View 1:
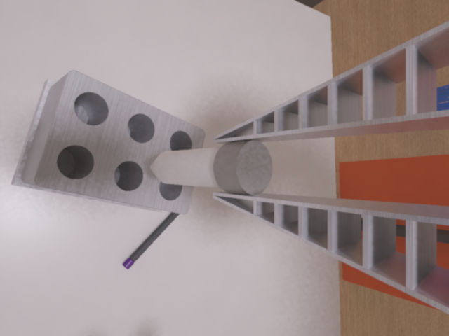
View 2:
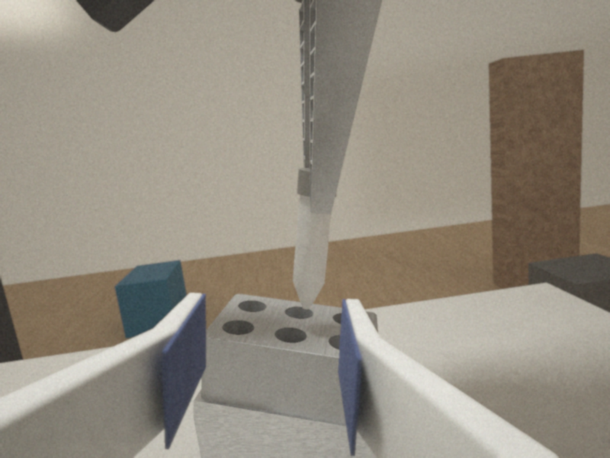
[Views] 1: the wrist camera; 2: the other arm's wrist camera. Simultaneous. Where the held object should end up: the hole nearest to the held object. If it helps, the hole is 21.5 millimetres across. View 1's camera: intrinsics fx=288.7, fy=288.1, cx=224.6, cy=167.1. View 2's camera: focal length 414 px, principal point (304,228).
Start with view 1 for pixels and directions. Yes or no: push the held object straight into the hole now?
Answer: No. Move the held object 6 mm toward the bottom of the picture and 9 mm toward the viewer. Then push it straight in.
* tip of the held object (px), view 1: (153,167)
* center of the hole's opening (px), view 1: (129,176)
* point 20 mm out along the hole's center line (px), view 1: (142,176)
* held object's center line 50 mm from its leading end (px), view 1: (199,167)
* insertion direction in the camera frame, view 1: [-0.69, 0.00, 0.73]
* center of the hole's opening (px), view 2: (290,334)
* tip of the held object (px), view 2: (306,307)
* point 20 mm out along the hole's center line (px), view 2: (293,306)
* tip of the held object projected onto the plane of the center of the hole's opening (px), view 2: (304,330)
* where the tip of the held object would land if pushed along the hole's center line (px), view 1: (142,167)

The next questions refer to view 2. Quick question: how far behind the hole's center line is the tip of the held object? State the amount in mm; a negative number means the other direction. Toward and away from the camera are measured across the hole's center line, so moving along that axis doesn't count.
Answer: 7
